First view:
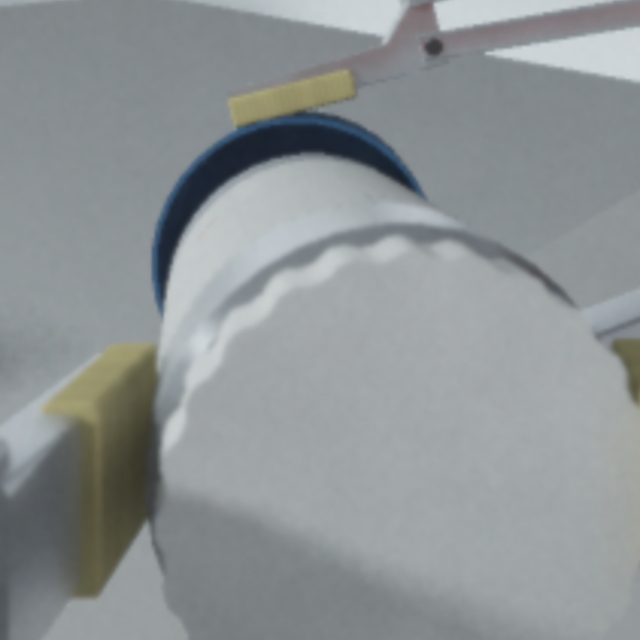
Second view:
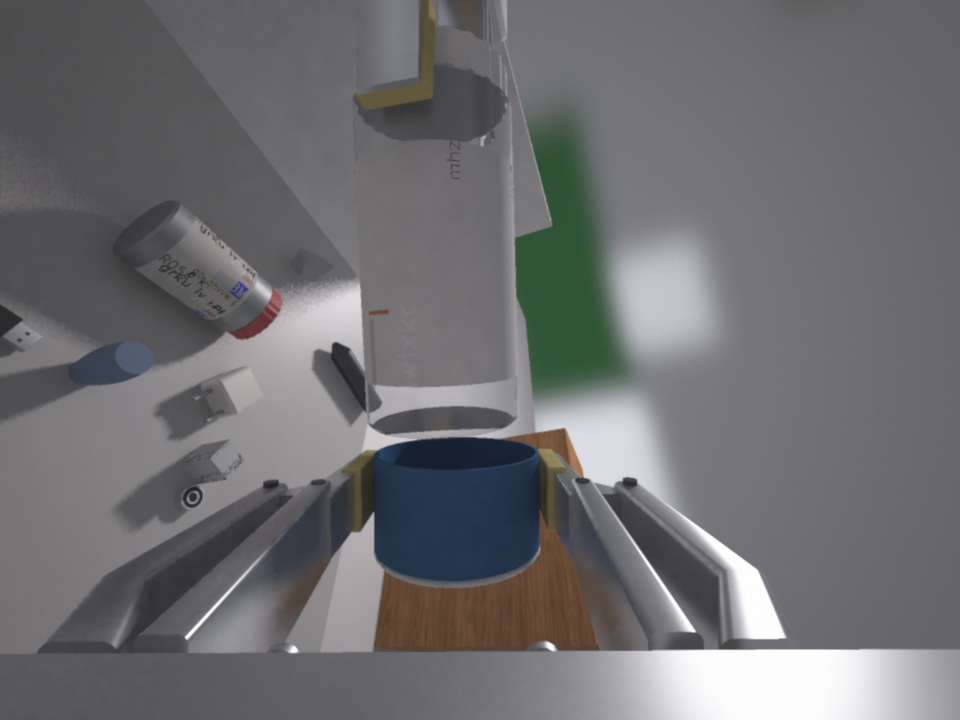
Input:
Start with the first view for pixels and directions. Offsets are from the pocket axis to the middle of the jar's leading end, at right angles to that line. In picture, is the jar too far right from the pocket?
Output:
Yes

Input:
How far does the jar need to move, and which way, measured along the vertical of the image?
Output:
4.8 mm toward the top

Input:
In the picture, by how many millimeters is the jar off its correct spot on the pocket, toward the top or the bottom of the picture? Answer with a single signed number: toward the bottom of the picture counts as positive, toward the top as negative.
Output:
+4.8 mm

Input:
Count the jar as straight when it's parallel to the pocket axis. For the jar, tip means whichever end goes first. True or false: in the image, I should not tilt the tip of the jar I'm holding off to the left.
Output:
True

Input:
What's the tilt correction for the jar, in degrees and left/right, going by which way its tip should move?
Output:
6° right

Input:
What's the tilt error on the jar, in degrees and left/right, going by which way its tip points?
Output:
6° left
